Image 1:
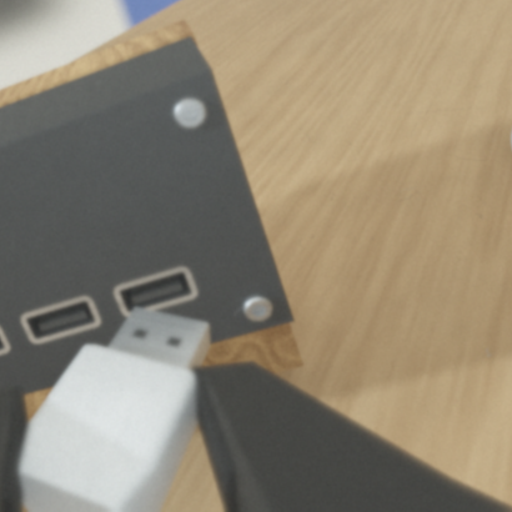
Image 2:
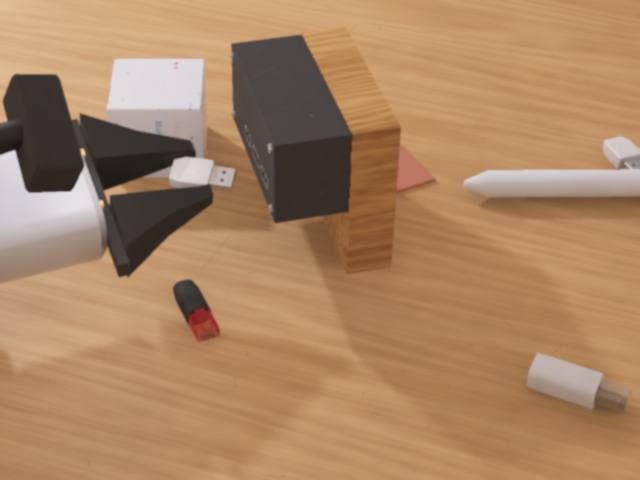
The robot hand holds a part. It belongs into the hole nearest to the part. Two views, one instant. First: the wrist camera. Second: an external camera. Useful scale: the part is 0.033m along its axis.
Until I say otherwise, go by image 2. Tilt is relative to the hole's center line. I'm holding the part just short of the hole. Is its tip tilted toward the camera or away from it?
Toward the camera.

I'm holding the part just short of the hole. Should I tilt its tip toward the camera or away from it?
Away from the camera.

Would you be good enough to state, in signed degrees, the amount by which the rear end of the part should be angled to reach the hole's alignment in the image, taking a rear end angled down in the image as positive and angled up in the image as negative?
+16°

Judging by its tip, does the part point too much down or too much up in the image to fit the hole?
down

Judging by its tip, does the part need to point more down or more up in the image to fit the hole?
up

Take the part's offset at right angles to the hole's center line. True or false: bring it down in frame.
True

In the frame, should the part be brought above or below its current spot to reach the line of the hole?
Below

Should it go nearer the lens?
No

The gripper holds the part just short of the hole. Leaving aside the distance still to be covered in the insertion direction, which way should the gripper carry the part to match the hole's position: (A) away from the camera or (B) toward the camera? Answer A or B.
A

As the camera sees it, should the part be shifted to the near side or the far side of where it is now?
the far side
